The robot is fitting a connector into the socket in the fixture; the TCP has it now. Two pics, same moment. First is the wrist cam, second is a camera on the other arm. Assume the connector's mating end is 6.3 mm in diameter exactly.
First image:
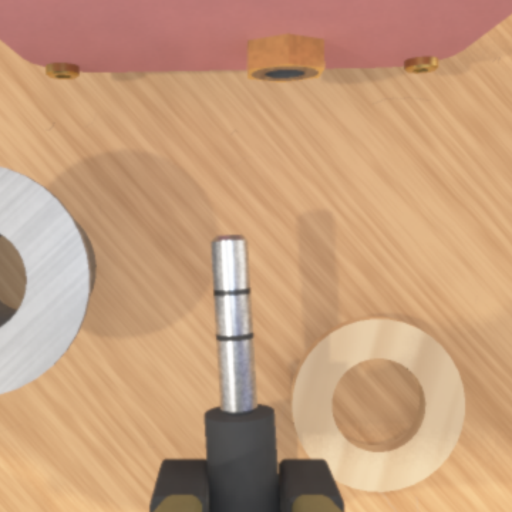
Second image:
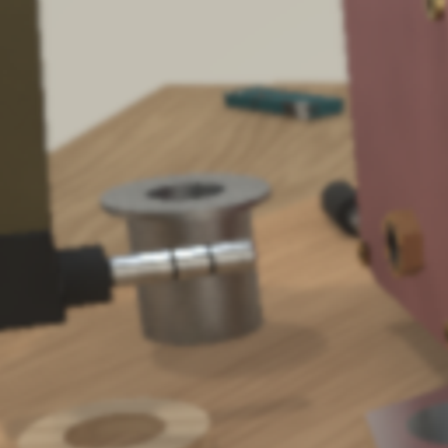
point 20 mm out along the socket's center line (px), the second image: [297, 256]
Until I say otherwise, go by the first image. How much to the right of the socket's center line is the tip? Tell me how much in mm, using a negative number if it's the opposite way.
-9.9
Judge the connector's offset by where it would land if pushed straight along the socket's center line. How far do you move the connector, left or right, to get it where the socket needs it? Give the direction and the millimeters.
9.9 mm right
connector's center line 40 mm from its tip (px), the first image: [242, 471]
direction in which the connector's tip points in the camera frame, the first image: [-0.06, -1.00, 0.00]
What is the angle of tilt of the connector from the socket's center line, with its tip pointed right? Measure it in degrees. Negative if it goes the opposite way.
-2
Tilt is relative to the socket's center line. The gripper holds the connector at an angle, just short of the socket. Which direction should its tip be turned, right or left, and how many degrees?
Right, 2 degrees
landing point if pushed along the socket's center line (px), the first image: [226, 76]
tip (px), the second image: [254, 253]
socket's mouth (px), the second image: [392, 245]
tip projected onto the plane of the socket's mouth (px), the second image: [380, 238]
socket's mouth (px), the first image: [284, 73]
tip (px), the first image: [228, 234]
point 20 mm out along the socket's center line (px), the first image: [286, 193]
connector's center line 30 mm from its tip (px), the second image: [106, 273]
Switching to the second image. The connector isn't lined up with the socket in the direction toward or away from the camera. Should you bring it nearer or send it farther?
Nearer
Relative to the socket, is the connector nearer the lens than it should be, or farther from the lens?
Farther
